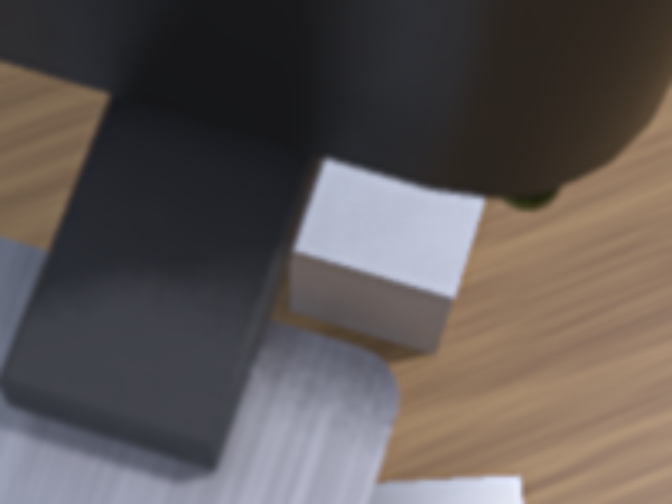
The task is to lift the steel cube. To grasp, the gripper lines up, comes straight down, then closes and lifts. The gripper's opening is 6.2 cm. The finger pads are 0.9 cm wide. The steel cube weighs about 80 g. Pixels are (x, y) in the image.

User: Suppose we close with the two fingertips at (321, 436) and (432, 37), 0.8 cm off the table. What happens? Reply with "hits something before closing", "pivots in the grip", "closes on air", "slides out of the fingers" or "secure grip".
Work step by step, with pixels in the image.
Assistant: Way in: clear.
The fingers overlap it by 1.4 cm from their tips.
Width at the pads: 2.1 cm
Once gripped, the pads press on it head-on.
Weight: about 80 g
Center of mass: (390, 233), 0.2 cm horizontally from the middle of where it's gripped
The pads can hold that.
Answer: secure grip
